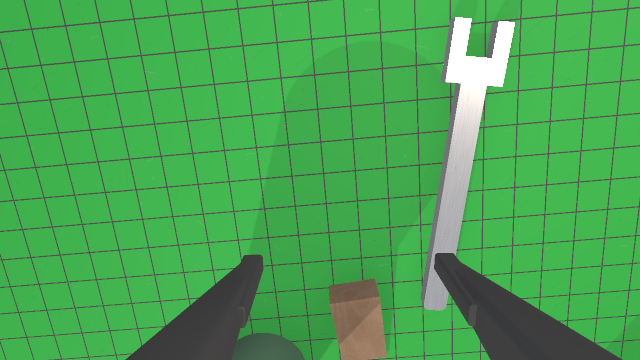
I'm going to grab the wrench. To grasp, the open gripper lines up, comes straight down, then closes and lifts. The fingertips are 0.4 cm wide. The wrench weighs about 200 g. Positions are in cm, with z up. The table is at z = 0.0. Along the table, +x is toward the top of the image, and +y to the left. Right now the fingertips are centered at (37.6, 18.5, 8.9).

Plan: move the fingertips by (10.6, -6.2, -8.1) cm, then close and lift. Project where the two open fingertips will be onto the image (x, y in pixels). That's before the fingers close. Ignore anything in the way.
(396, 10) and (522, 9)

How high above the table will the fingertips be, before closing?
0.8 cm

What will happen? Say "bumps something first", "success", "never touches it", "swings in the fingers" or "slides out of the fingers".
never touches it

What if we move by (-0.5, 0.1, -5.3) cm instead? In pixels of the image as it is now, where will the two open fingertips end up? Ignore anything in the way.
(277, 225) and (403, 224)

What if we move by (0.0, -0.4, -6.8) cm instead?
(288, 208) and (406, 206)
